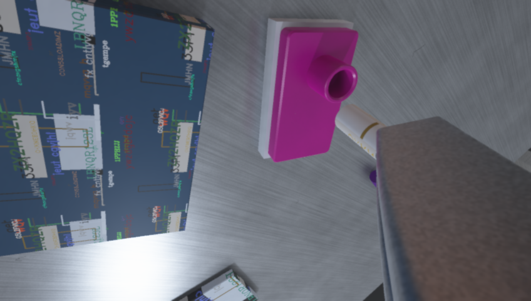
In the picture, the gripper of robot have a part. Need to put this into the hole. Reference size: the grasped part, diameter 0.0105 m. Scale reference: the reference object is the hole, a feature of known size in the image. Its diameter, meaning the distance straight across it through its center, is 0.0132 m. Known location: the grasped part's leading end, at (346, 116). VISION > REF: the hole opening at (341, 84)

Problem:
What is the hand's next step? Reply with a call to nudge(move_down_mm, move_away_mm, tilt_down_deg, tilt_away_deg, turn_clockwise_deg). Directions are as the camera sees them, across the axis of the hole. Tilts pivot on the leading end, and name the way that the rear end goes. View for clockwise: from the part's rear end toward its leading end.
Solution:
nudge(-9.3, 7.0, -1, 1, 0)
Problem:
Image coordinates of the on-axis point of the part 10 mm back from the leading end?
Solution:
(363, 128)
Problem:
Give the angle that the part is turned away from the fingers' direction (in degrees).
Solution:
23.4
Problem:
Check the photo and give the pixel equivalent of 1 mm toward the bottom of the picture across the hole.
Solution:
2.4
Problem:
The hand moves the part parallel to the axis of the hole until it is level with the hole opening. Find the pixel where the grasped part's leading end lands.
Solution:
(319, 96)
